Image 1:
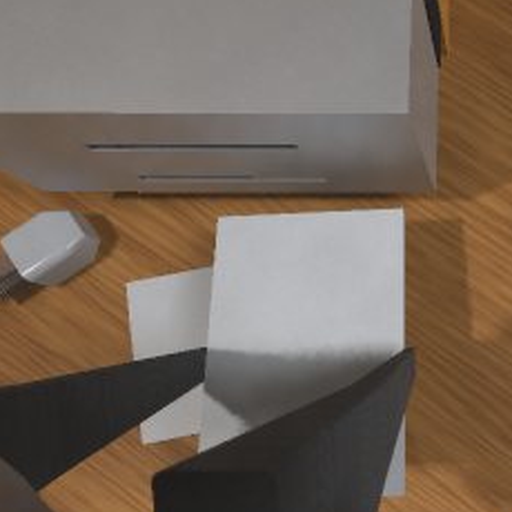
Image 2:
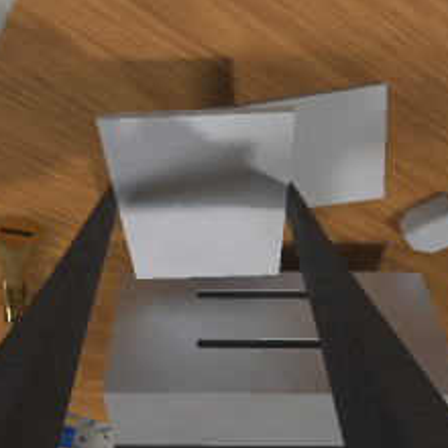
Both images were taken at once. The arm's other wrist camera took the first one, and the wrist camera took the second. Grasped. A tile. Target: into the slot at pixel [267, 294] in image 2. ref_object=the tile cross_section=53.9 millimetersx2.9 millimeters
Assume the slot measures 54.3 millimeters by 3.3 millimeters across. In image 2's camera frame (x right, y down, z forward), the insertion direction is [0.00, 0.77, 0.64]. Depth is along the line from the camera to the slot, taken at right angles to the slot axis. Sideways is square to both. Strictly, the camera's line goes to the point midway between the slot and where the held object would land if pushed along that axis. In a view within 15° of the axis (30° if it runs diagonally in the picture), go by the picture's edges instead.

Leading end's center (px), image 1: (312,214)
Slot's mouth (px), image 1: (231,178)
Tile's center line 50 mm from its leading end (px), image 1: (305,383)
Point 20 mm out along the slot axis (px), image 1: (226,244)
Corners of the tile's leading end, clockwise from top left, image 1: (218,216), (402,207), (404,211), (222,220)
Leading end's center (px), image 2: (207,273)
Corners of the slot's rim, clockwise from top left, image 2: (197,290), (336,291), (337,298), (197,297)
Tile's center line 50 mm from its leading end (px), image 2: (200,187)
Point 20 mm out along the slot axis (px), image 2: (271,261)
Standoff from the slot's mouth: 10.1 mm
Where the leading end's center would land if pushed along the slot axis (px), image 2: (207,290)
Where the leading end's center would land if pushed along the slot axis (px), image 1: (314,181)

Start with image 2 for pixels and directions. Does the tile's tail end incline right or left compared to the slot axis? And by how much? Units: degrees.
Left, 2.1°

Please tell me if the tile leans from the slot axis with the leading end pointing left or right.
Right

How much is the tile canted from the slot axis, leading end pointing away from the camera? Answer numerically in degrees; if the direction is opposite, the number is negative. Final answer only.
5.9

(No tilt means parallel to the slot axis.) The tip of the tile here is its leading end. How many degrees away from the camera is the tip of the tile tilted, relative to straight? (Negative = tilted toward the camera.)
5.9°

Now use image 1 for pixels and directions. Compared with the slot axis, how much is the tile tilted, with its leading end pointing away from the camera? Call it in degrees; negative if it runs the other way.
6.3
